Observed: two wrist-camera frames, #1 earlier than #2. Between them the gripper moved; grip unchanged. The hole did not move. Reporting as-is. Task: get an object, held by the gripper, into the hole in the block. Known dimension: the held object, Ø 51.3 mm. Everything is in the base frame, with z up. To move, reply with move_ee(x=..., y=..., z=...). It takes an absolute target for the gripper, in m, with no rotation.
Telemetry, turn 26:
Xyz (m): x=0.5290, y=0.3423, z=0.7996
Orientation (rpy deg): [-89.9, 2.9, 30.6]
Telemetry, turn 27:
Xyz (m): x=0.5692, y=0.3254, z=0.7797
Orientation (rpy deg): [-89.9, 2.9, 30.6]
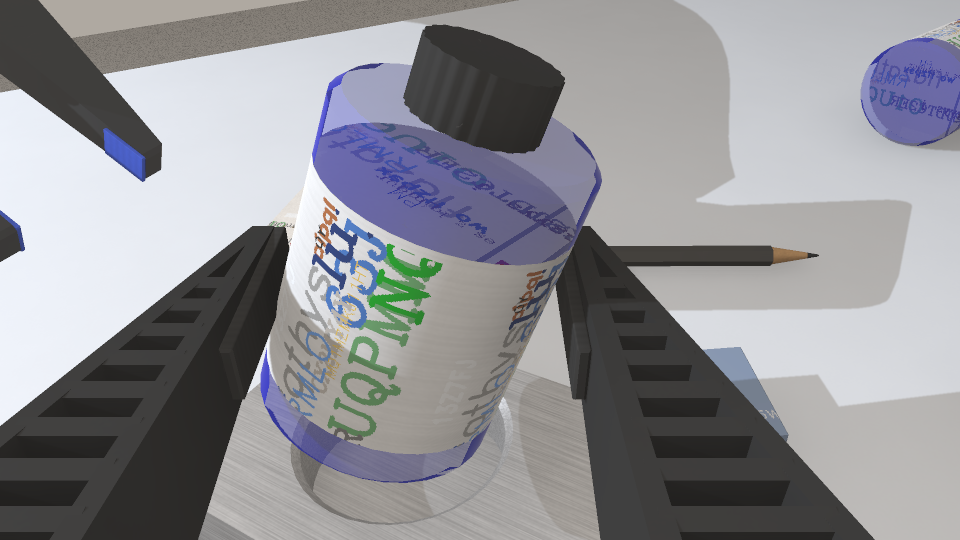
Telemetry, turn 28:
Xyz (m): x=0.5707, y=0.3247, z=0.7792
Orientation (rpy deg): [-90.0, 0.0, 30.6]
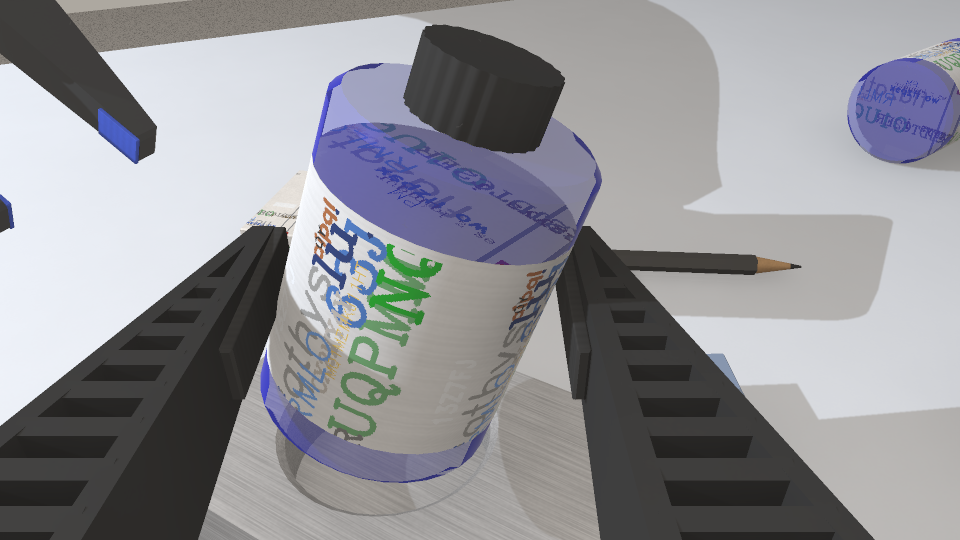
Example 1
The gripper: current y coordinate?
0.3247
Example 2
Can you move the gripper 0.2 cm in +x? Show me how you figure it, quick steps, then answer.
Now at x=0.5707, y=0.3247, z=0.7792
Move by x=0.0020, y=0.0000, z=0.0000
x: 0.5707 + 0.0020 = 0.5727
y: 0.3247 + 0.0000 = 0.3247
z: 0.7792 + 0.0000 = 0.7792
=> move_ee(x=0.5727, y=0.3247, z=0.7792)
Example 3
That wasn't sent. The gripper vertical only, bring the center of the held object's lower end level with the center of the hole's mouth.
move_ee(x=0.5707, y=0.3247, z=0.7573)
